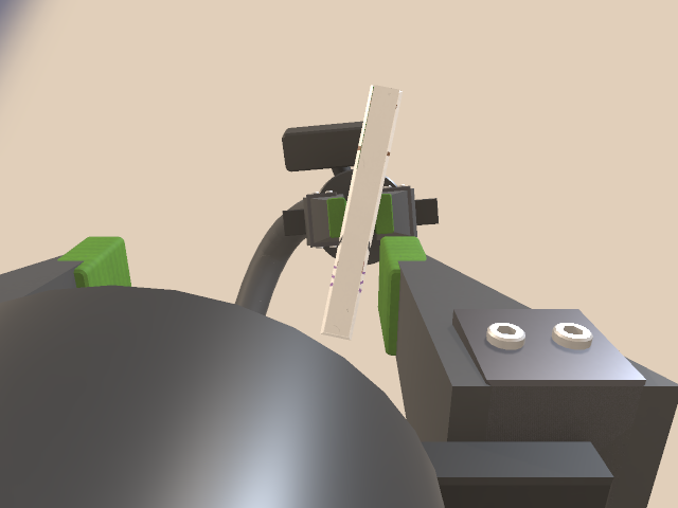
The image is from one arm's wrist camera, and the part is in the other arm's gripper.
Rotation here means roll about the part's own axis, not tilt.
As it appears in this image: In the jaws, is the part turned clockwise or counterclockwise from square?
Clockwise
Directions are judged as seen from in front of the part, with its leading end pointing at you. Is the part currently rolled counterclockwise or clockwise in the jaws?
Clockwise
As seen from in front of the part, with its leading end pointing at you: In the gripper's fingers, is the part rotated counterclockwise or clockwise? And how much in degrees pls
Clockwise, 16°
